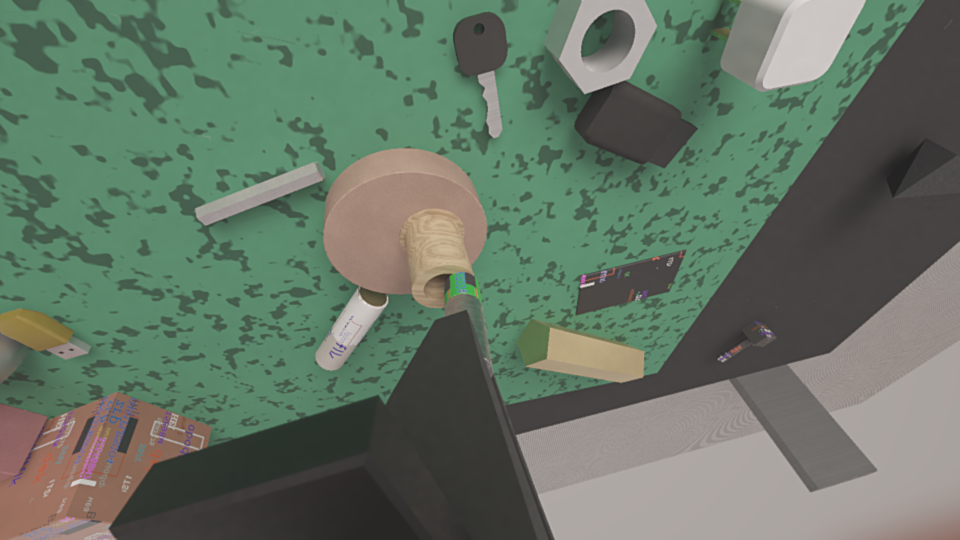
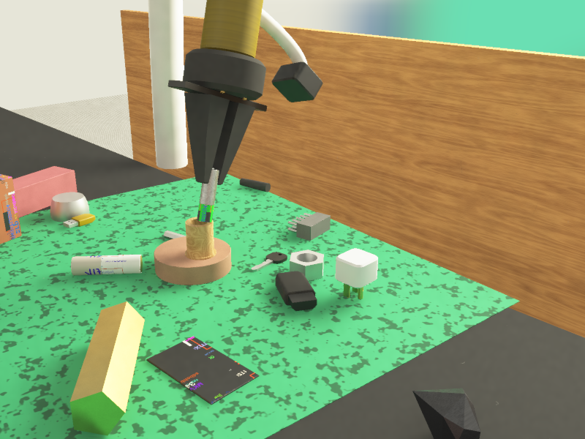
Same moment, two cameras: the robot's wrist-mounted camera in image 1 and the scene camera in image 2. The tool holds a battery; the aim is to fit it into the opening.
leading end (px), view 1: (461, 286)
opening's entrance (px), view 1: (444, 287)
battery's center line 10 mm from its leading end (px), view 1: (462, 300)
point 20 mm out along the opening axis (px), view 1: (452, 326)
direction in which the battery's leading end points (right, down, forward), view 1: [-0.09, -0.48, 0.87]
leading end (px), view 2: (204, 221)
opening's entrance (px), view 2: (199, 221)
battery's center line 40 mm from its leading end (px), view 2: (210, 179)
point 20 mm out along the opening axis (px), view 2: (198, 202)
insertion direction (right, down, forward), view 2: [-0.01, 0.93, 0.37]
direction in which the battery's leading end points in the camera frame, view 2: [-0.15, 0.99, 0.07]
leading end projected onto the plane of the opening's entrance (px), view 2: (204, 223)
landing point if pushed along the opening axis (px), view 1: (460, 282)
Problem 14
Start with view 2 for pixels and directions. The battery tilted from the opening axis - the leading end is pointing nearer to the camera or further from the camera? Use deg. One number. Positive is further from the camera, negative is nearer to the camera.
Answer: -16.3
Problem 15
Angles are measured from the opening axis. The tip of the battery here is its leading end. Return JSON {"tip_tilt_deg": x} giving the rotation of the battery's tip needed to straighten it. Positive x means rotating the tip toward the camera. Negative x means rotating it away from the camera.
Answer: {"tip_tilt_deg": -16.3}
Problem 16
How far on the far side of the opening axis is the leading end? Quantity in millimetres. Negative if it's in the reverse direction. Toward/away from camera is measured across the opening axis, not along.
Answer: -5.1
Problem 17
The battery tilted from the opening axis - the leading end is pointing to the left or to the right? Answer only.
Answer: left
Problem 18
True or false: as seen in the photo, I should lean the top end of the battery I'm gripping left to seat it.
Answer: True
